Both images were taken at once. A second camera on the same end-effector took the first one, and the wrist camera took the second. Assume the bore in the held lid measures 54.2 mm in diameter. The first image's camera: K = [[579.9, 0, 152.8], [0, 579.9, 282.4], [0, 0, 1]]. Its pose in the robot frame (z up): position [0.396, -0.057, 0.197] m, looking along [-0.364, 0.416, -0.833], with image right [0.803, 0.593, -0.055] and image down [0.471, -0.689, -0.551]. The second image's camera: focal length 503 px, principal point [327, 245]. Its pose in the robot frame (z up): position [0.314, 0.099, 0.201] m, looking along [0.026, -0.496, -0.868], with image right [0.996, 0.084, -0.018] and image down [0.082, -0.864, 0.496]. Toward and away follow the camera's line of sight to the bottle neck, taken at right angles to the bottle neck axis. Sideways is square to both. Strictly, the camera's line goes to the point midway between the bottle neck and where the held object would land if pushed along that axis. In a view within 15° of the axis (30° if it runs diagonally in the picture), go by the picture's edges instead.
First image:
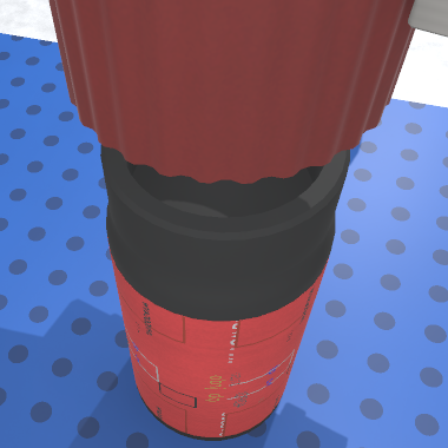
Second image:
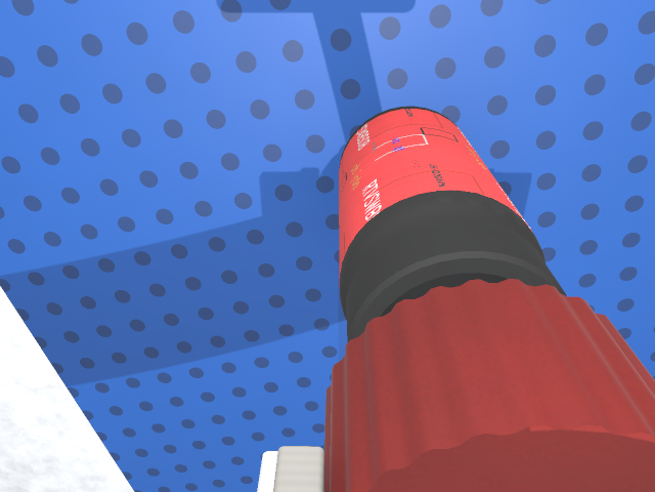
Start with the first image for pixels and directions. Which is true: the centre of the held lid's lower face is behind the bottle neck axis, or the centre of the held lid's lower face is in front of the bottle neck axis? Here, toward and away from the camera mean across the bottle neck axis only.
behind
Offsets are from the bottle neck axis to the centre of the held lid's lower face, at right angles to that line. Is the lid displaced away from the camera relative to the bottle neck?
Yes
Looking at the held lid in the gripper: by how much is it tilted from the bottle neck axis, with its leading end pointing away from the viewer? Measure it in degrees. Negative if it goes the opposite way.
0
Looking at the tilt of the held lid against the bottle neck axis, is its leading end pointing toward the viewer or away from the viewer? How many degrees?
0°
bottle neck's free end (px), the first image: [223, 138]
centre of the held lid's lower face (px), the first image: [226, 65]
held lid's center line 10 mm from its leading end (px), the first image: [229, 15]
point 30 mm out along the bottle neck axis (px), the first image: [231, 2]
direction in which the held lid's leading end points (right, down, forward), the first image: [0.05, 0.55, 0.83]
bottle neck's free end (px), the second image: [460, 350]
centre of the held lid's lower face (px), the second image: [474, 403]
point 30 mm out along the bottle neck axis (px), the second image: [495, 464]
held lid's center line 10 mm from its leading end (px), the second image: [487, 444]
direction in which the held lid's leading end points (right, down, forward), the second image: [0.02, -0.50, 0.87]
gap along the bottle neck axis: 16.8 mm
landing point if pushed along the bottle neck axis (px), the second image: [457, 347]
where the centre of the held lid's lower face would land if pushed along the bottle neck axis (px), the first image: [222, 134]
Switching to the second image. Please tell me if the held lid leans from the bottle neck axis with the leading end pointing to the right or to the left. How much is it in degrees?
0°
